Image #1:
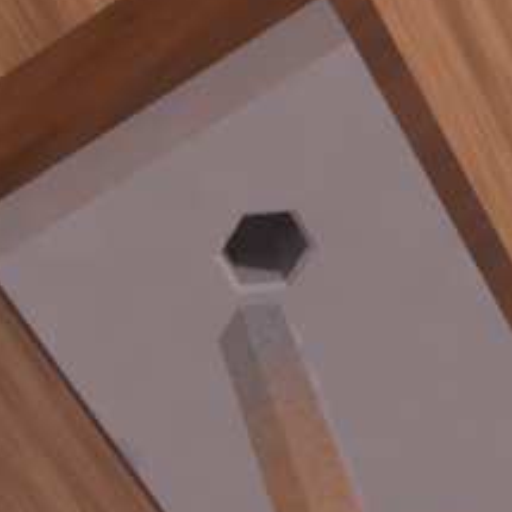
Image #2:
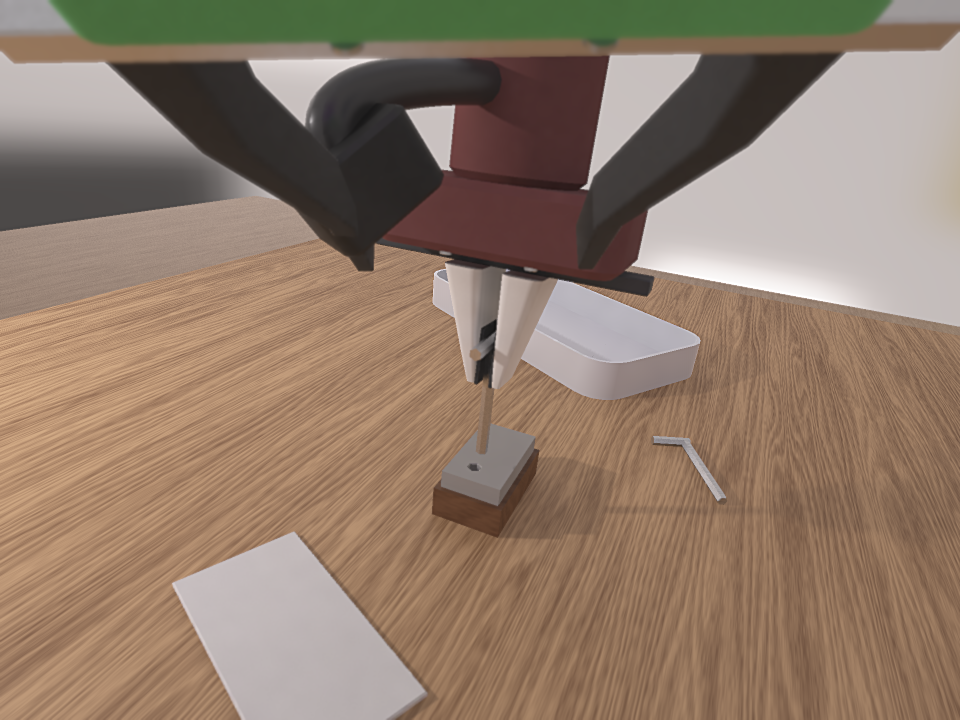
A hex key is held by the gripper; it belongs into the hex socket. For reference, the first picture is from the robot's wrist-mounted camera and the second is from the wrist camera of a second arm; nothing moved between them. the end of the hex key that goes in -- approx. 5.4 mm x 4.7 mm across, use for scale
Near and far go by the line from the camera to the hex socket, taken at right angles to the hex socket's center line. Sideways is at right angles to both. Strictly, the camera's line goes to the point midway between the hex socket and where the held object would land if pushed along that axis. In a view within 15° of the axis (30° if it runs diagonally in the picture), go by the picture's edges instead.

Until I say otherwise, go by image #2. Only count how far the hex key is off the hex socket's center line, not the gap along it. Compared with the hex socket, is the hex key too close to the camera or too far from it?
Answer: Too close

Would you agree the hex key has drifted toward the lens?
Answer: Yes

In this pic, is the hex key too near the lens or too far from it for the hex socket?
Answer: Too near

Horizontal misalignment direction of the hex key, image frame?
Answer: right

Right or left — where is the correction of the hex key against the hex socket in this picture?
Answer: Left
